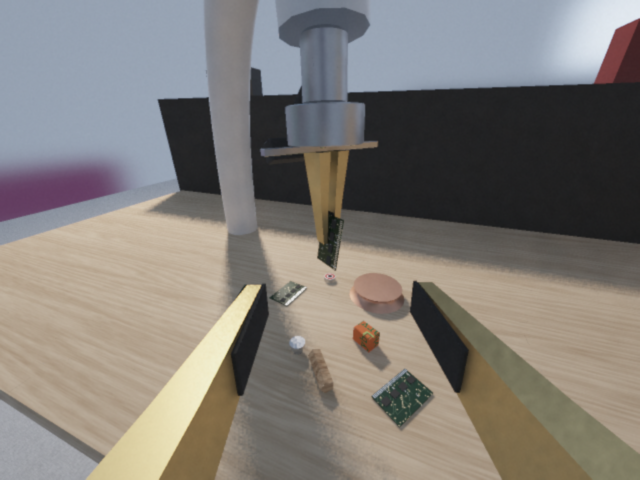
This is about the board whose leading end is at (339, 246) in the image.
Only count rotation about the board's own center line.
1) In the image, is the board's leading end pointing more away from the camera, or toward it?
Toward
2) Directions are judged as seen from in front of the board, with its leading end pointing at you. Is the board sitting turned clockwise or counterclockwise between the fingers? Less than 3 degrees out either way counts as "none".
Clockwise
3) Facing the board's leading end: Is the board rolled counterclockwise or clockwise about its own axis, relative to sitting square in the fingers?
Clockwise
